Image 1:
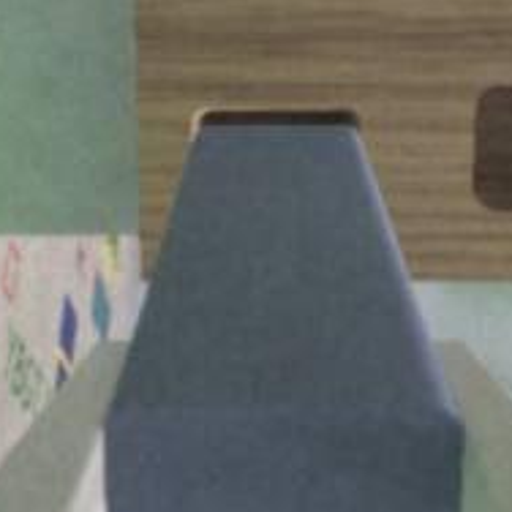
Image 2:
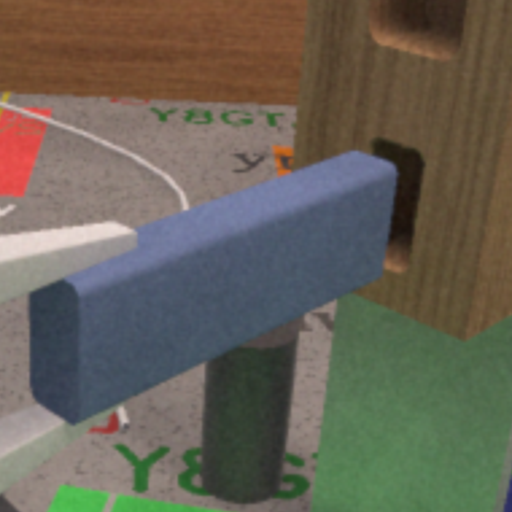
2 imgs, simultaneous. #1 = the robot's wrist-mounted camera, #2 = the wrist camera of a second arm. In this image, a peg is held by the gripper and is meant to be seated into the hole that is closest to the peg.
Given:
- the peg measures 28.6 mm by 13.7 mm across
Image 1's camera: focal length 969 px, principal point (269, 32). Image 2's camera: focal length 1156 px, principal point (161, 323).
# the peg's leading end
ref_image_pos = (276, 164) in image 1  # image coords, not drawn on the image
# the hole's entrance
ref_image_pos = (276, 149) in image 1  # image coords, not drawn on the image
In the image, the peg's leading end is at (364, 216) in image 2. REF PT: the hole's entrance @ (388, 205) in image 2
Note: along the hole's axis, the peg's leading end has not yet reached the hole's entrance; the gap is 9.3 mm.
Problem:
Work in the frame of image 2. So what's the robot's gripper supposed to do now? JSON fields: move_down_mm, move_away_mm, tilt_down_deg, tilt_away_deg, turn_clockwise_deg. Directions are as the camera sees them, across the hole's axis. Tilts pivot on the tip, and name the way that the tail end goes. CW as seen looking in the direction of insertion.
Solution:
{"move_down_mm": -0.1, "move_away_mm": 0.1, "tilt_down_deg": 0, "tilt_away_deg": 0, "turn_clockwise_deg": 0}
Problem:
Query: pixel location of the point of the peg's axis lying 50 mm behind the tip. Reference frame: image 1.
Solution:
(279, 280)
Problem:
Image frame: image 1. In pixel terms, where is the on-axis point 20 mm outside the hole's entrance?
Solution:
(277, 182)
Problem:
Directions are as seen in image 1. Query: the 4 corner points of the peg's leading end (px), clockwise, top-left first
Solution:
(193, 125), (360, 125), (358, 202), (194, 202)
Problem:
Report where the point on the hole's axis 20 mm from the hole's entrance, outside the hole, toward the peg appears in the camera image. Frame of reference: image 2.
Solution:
(335, 228)
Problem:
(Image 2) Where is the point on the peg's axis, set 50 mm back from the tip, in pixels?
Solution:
(213, 279)
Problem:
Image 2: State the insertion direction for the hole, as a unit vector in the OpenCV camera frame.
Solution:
[0.71, -0.31, 0.63]
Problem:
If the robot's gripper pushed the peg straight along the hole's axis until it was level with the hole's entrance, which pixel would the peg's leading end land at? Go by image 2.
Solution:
(389, 206)
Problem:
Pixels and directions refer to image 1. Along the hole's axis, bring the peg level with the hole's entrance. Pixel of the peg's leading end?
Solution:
(276, 150)
